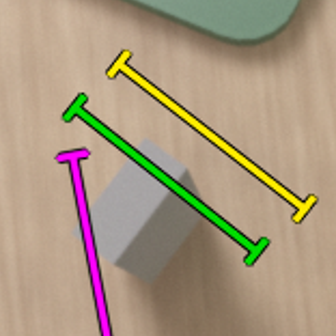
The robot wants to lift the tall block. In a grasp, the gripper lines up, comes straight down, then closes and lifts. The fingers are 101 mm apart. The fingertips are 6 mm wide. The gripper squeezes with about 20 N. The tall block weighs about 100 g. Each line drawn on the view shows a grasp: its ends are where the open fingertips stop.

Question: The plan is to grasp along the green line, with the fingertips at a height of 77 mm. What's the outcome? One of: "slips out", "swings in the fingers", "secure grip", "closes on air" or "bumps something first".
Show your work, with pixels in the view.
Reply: Open fingertips: (74, 107) and (256, 251)
Way in: clear.
The fingers overlap it by 40 mm from their tips.
Width at the pads: 20 mm
Once gripped, the pads press on it head-on.
Weight: about 100 g
Center of mass: (148, 219), 18 mm horizontally from the middle of where it's gripped
The pads can hold that.
Answer: secure grip
